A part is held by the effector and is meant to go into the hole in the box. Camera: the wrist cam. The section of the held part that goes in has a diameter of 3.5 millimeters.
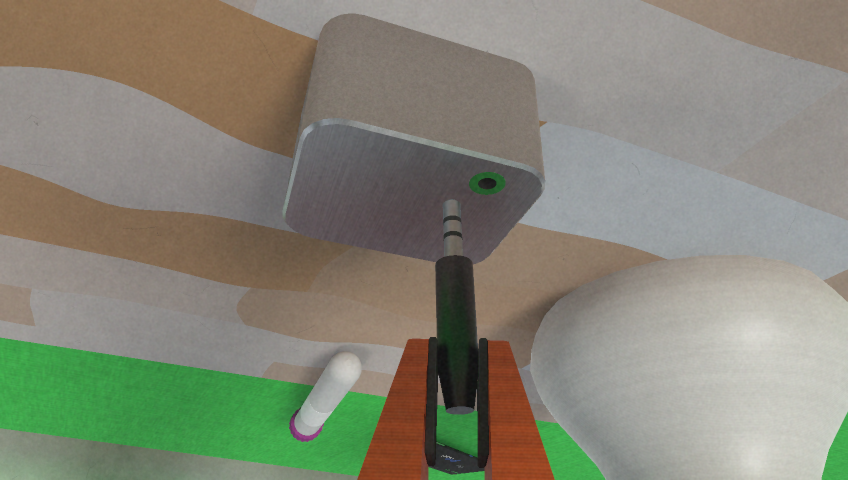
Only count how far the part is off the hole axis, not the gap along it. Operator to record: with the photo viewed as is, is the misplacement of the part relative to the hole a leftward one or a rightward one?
Leftward
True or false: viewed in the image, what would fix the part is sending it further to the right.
True
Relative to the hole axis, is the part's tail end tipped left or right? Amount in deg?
2.1° right
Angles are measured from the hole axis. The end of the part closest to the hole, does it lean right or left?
It leans left.
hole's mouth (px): (487, 183)
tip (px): (451, 202)
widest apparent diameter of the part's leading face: 12 px
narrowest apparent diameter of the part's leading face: 7 px
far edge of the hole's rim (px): (487, 189)
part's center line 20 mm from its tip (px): (455, 294)
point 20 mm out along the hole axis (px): (490, 270)
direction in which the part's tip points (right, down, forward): [-0.01, -0.85, 0.53]
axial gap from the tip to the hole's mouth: 5 mm
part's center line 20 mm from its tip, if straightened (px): (451, 293)
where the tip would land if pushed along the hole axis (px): (451, 183)
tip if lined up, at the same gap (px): (488, 202)
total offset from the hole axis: 7 mm
